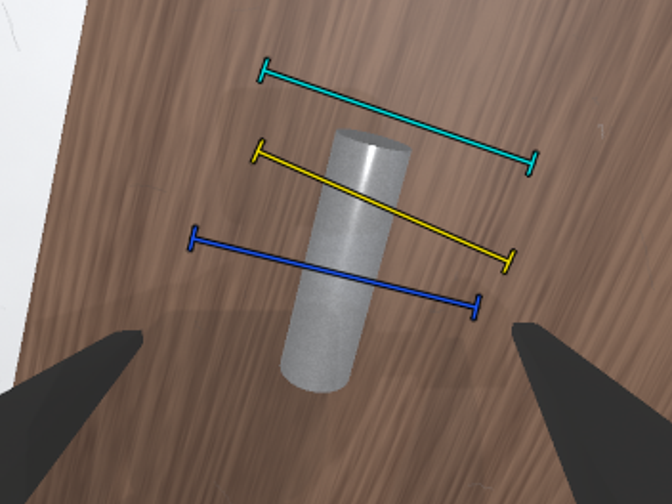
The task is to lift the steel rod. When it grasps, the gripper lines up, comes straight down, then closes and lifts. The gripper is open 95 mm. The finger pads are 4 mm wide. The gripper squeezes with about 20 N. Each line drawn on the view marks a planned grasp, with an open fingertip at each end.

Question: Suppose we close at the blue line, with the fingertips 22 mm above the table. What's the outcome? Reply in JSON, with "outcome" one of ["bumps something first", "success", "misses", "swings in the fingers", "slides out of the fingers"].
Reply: {"outcome": "slides out of the fingers"}
